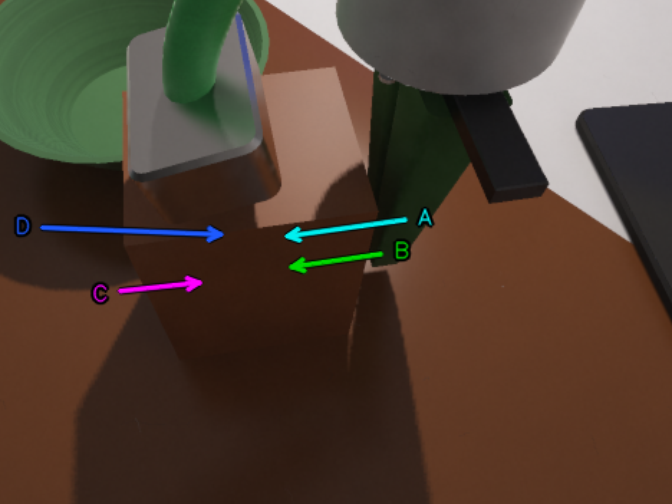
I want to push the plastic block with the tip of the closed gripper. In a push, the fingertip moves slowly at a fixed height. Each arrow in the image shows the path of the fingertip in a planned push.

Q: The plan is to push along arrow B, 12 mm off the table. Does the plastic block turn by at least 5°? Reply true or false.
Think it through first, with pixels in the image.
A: The push goes from (380, 254) to (292, 266).
In the image, it goes mostly left.
The center of mass is at (249, 227). Projected to the push's height, it's at (254, 271).
The push's line passes through the center of mass.
Pushing left, through the center of mass, slides it with almost no turn.
Answer: false
